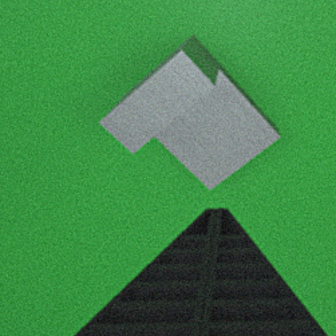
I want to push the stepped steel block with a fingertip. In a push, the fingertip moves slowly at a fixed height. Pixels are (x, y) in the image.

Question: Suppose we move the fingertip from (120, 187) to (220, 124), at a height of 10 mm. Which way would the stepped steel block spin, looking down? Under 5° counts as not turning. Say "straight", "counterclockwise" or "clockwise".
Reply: counterclockwise
